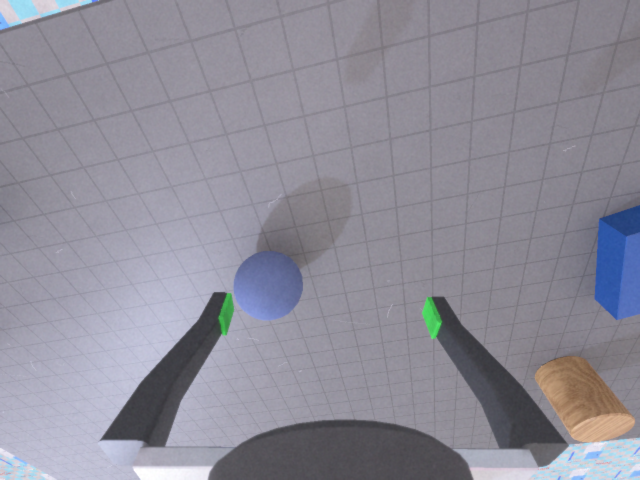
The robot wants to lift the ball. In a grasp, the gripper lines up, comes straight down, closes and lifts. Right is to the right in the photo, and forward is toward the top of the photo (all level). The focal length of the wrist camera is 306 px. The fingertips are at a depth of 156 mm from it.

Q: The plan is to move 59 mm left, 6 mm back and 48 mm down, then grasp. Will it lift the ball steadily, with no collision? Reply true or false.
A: false

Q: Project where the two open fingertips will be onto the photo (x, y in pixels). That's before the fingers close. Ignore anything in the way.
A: [160, 254] and [311, 257]
